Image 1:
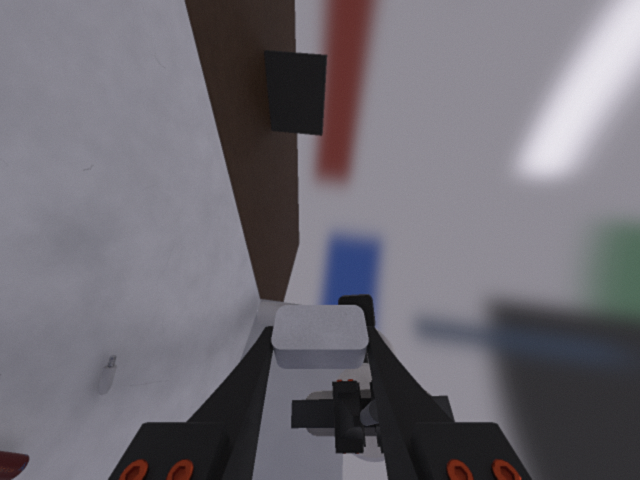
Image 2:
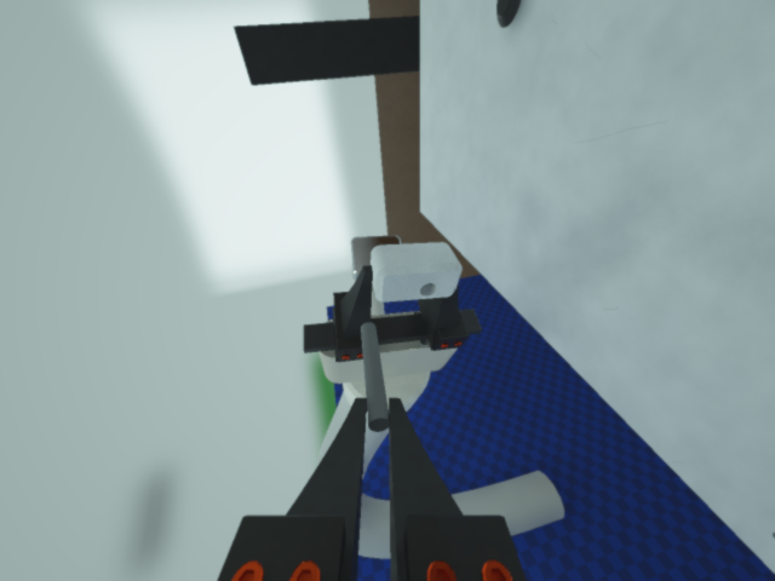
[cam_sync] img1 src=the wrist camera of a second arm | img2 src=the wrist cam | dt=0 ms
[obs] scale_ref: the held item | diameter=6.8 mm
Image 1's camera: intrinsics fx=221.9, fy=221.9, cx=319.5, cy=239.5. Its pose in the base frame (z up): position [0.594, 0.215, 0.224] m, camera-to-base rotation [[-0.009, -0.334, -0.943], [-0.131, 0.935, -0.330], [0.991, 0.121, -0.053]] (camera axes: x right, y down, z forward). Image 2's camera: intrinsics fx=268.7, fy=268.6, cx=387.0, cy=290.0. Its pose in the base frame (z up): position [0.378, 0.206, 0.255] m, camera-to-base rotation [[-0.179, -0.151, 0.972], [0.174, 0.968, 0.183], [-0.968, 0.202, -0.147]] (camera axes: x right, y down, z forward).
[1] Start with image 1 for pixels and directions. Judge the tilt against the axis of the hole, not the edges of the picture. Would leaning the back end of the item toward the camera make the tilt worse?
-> No
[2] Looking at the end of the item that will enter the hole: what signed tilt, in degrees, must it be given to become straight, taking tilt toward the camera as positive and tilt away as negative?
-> -13°
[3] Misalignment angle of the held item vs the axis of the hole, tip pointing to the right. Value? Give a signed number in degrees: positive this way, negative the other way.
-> -1
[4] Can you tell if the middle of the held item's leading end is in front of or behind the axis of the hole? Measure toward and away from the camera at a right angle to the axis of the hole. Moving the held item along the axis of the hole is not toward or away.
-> In front
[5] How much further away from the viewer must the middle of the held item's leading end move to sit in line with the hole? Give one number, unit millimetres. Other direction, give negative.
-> 14.3
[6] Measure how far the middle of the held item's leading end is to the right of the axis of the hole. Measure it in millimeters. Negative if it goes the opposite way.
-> 29.4
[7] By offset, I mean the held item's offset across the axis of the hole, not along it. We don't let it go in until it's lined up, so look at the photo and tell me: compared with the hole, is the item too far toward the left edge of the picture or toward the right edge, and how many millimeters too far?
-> Toward the right edge, 29.4 mm
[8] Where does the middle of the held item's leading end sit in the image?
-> (378, 410)
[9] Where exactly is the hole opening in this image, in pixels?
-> (310, 352)
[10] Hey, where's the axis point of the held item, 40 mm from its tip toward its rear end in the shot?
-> (367, 416)
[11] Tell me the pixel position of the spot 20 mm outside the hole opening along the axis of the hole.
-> (311, 373)
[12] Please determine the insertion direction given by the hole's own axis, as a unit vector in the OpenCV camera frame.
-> [0.00, -0.80, -0.60]
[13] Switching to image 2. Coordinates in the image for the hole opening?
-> (428, 289)
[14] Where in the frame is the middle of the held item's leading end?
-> (368, 328)
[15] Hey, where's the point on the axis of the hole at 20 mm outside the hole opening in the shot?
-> (444, 325)
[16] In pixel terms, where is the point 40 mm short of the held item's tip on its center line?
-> (377, 403)
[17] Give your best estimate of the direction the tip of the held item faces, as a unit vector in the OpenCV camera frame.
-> [-0.13, -0.51, 0.85]
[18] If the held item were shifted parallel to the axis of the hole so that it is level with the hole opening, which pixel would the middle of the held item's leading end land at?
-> (368, 326)
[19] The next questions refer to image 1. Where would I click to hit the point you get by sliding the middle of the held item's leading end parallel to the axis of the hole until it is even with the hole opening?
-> (378, 409)
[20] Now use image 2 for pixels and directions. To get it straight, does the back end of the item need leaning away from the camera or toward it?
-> Away from the camera
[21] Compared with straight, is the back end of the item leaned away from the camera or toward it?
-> Toward the camera
